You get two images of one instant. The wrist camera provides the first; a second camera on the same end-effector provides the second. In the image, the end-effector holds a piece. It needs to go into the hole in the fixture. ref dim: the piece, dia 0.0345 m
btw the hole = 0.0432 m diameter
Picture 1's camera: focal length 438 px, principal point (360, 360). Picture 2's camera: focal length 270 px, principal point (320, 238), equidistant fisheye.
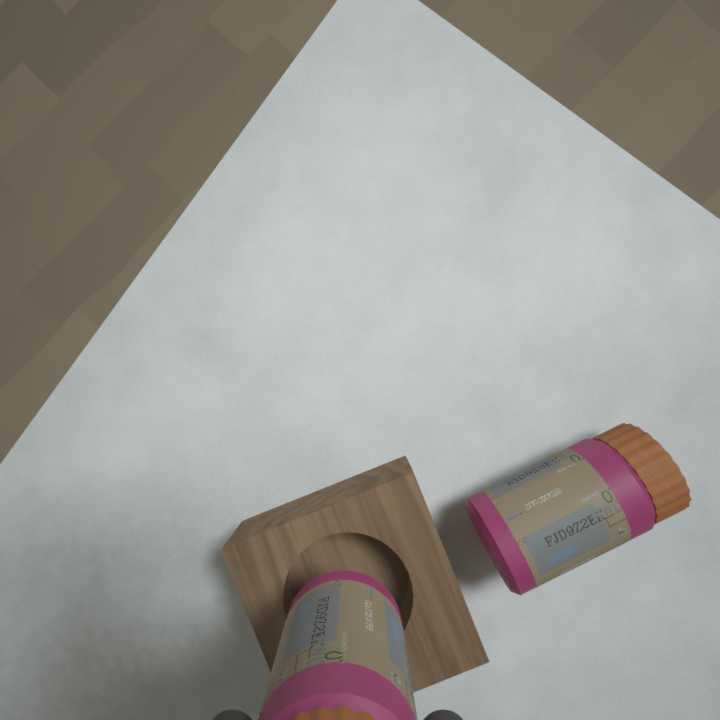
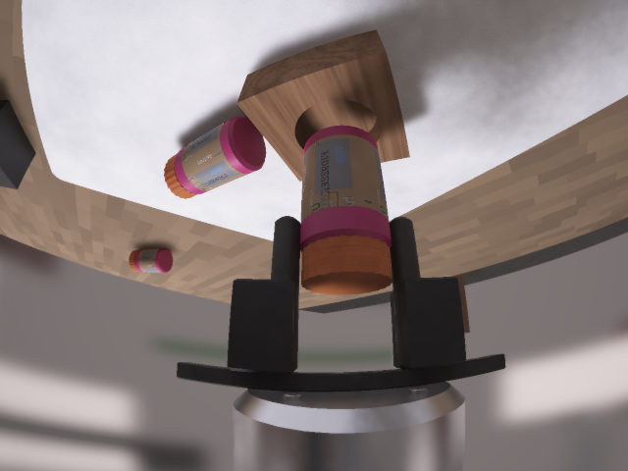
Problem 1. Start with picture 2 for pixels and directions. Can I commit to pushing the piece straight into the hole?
Yes. It's lined up and straight, so slide it straight in.
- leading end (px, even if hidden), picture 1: (344, 623)
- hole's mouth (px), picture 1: (348, 597)
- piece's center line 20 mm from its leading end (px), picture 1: (341, 670)
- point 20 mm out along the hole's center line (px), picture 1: (346, 635)
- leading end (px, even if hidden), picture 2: (340, 149)
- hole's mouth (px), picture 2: (337, 133)
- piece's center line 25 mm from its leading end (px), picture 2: (343, 193)
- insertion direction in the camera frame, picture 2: [0.00, -0.91, 0.41]
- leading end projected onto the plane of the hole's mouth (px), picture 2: (339, 131)
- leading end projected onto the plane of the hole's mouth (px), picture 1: (345, 601)
